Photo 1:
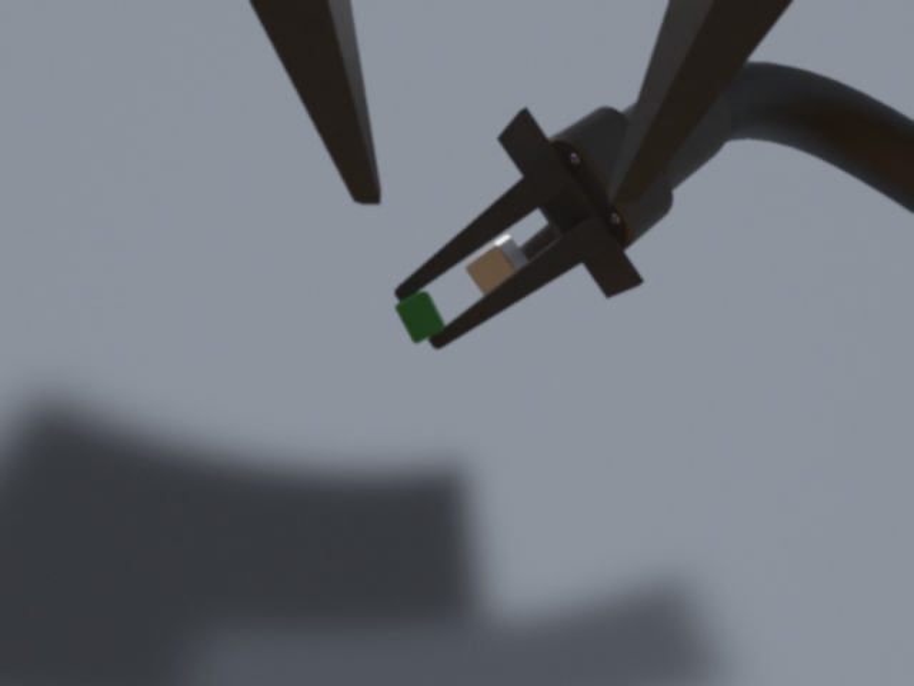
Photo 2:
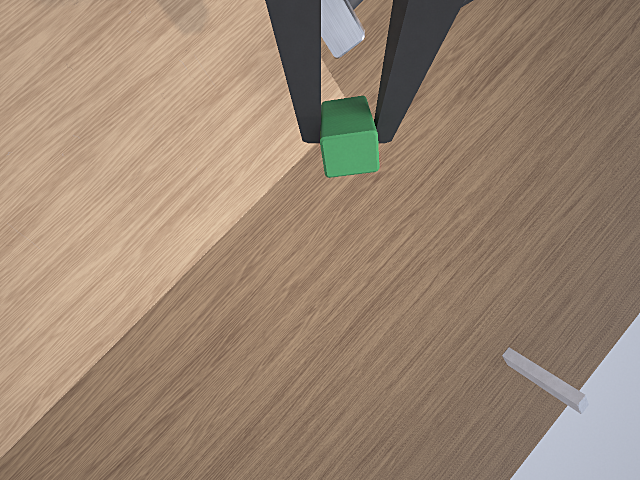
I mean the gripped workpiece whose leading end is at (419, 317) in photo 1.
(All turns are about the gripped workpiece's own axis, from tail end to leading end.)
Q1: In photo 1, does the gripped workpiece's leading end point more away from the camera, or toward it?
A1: Toward
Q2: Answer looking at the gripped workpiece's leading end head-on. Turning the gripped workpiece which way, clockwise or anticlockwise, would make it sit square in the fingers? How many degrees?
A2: Anticlockwise, 8°
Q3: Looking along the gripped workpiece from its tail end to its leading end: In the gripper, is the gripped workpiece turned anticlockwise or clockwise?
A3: Anticlockwise
